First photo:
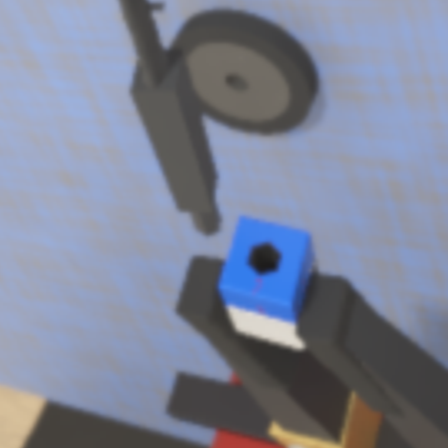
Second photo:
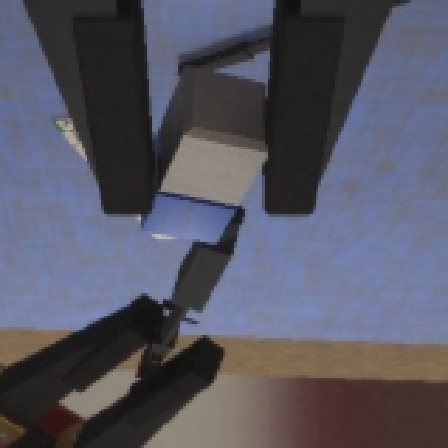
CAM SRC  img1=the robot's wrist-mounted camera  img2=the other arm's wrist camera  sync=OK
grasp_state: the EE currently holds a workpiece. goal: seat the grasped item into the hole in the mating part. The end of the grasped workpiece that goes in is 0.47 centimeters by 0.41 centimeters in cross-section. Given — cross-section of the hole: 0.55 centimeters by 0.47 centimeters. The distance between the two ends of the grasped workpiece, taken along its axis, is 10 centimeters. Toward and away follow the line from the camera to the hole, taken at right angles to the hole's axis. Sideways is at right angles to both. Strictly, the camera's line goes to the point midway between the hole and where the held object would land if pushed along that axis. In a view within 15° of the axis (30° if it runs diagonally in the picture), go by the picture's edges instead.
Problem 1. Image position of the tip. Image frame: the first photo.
x=209, y=225
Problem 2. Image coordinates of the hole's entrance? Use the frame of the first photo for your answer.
x=264, y=258
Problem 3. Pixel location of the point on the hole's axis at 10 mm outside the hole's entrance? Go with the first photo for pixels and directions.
x=257, y=234
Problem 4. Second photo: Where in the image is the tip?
x=232, y=212
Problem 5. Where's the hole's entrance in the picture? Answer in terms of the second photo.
x=178, y=205
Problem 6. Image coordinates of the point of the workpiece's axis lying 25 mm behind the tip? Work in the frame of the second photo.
x=202, y=266
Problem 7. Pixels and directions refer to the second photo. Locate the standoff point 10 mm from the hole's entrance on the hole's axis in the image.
x=161, y=240
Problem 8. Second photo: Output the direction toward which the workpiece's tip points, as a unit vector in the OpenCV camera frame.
[0.20, -0.34, -0.92]
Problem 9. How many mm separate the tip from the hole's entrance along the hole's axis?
2.2 mm
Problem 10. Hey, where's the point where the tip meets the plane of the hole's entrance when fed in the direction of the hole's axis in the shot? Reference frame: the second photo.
x=237, y=204
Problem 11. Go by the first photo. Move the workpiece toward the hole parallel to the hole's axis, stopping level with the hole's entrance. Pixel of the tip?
x=211, y=230
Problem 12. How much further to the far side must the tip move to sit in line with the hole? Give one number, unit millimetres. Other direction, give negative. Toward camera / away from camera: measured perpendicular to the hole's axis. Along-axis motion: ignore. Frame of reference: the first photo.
-7.3
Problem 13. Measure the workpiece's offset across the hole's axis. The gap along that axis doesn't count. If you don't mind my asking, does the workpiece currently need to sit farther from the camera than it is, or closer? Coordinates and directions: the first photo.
closer
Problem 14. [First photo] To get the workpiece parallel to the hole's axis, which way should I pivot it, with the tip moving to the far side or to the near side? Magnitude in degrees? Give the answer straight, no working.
13° to the far side
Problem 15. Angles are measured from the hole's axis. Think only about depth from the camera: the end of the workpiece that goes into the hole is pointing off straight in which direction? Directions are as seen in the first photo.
Toward the camera
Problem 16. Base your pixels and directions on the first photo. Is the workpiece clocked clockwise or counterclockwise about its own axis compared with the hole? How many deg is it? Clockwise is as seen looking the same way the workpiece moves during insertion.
Unclear from this view: probably between 1° counterclockwise and 28° counterclockwise. I'd look again from closer, or from another side.
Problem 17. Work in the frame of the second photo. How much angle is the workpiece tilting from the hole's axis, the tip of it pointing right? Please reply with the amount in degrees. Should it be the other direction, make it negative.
-1
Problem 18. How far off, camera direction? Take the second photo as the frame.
5.8 mm too far from the camera.
